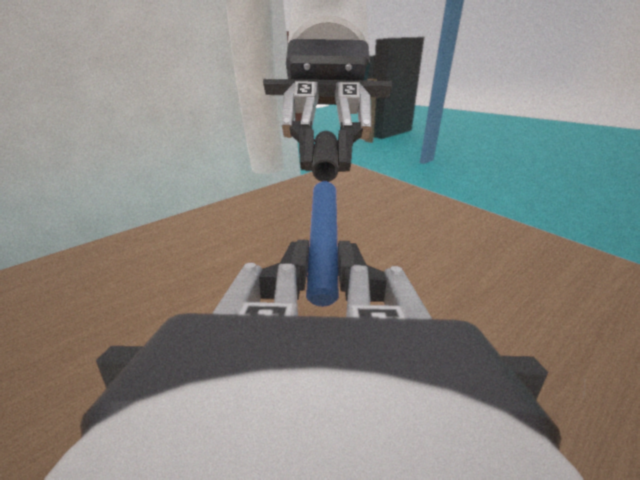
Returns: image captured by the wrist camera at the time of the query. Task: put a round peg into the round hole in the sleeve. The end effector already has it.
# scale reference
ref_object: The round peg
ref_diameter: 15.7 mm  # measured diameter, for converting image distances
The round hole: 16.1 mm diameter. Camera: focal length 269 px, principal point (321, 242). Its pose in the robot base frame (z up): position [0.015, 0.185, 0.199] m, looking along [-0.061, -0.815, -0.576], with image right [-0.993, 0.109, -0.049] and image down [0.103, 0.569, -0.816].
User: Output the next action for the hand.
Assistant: It's lined up and straight, so push it straight in.
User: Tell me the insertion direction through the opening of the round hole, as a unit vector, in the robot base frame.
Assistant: [-0.14, -0.96, 0.22]
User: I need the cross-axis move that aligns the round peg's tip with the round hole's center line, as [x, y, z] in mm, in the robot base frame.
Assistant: [0.0, 0.0, 0.0]
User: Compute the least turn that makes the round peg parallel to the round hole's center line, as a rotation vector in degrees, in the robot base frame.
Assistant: [0, 0, 0]
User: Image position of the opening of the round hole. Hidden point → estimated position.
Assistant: (325, 171)
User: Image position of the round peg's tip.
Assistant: (324, 189)
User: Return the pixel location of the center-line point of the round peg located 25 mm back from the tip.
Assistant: (324, 214)
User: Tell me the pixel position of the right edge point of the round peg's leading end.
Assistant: (333, 189)
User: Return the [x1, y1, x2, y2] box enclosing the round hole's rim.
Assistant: [314, 161, 336, 180]
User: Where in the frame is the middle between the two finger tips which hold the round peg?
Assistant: (323, 251)
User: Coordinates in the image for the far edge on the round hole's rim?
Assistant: (325, 180)
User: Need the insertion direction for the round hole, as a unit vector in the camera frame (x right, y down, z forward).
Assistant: [0.02, -0.75, 0.67]
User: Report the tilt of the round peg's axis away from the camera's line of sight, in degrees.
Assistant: 37
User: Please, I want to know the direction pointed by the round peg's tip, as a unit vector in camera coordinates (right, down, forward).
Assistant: [0.02, -0.75, 0.67]
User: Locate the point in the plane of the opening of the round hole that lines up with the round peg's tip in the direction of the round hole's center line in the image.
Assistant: (325, 171)
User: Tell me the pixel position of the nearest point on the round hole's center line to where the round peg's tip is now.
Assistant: (324, 189)
